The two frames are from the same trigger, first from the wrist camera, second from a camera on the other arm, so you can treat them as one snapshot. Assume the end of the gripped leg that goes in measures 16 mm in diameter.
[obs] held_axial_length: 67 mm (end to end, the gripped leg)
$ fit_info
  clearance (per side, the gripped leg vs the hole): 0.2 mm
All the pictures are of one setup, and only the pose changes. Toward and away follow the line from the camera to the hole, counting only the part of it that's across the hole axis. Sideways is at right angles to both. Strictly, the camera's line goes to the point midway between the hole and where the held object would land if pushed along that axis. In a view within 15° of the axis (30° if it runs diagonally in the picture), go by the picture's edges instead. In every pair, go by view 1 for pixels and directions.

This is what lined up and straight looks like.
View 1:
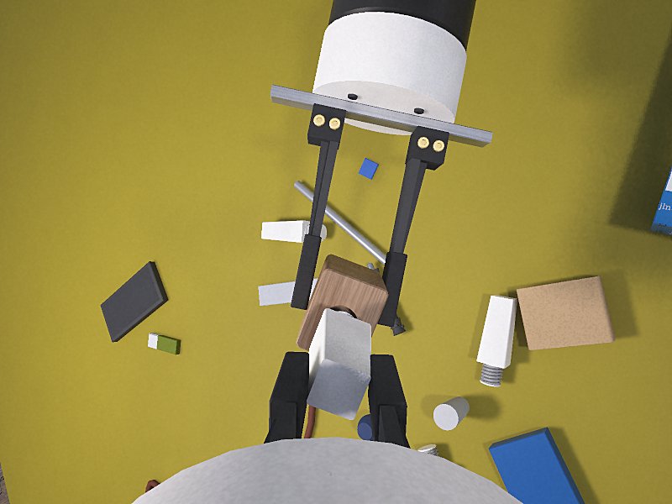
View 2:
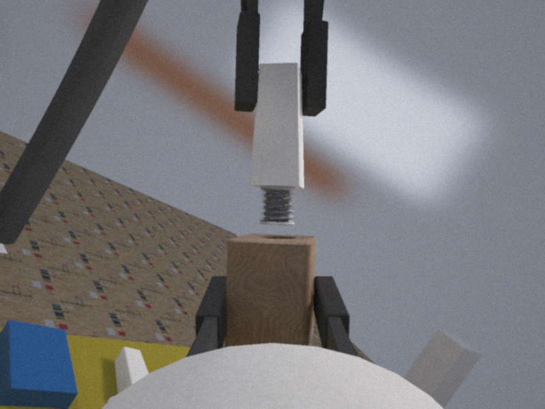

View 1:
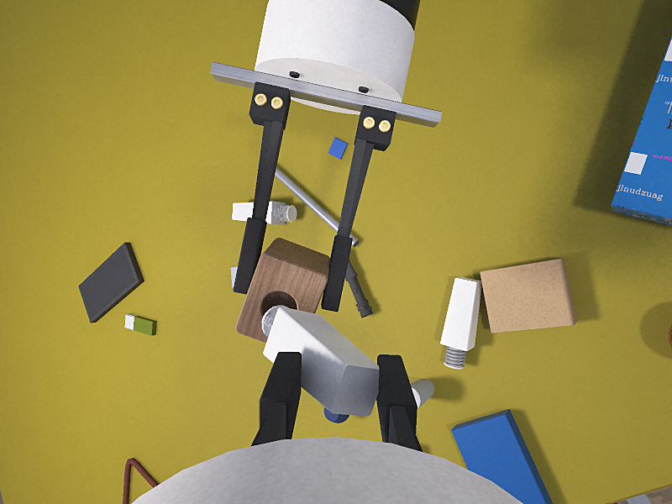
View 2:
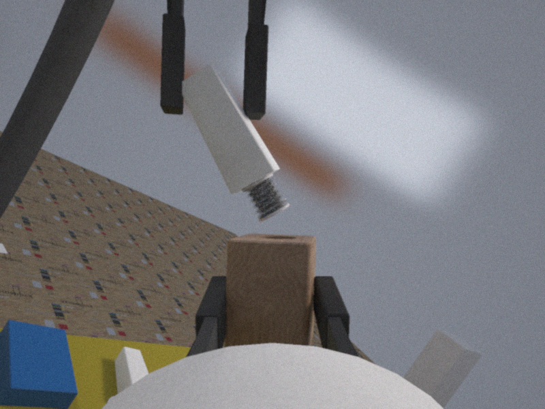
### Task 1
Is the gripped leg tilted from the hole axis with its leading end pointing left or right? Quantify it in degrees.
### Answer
29° left

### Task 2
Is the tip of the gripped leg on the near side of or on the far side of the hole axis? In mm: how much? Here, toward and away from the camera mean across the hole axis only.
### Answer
2 mm to the far side

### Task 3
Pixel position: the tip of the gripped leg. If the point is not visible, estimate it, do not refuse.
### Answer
(277, 321)

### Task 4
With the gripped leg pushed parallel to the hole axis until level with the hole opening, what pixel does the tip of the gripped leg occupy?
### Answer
(280, 314)

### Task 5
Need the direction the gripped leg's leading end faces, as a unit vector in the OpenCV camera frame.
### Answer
[-0.50, -0.22, 0.84]
